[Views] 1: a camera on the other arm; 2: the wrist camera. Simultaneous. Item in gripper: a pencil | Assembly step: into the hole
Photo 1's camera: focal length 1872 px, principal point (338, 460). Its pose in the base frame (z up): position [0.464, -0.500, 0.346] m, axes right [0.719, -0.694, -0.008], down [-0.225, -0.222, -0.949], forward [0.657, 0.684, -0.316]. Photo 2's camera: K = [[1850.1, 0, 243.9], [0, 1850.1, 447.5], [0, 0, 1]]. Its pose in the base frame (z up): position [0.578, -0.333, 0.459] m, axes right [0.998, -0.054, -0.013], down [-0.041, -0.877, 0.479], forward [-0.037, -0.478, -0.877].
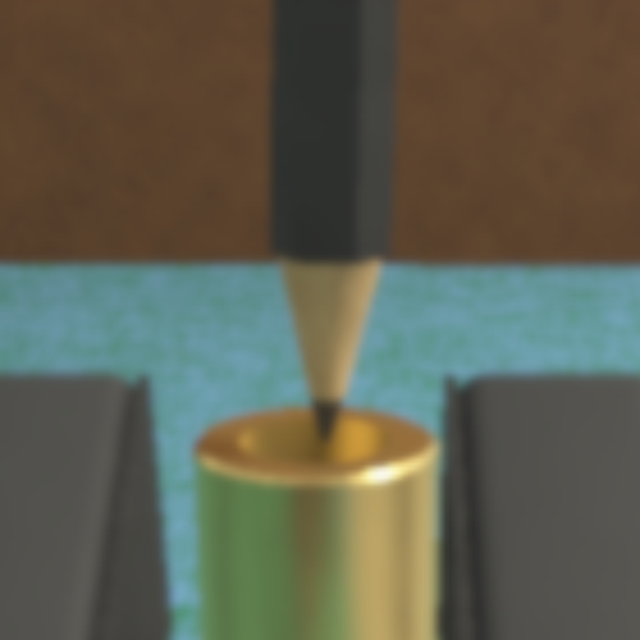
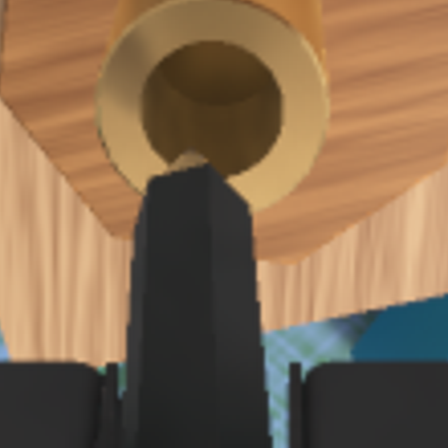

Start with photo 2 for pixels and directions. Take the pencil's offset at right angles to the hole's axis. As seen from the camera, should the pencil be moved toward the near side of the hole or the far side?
near

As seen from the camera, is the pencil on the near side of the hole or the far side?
far
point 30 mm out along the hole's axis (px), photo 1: (311, 93)
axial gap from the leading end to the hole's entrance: 1.2 mm
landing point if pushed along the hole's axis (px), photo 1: (325, 454)
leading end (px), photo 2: (190, 154)
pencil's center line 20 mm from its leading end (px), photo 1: (330, 207)
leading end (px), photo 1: (325, 440)
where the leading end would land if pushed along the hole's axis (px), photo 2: (191, 149)
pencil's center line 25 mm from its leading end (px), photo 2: (192, 260)
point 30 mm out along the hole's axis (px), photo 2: (200, 236)
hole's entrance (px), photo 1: (315, 440)
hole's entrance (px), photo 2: (211, 111)

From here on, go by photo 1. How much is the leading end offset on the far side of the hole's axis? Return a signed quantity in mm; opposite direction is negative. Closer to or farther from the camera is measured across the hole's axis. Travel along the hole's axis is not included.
-4.0

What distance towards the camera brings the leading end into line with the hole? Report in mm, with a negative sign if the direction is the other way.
-4.0

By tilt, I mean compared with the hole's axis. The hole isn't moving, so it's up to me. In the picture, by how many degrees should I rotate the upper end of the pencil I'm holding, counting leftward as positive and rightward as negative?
2°
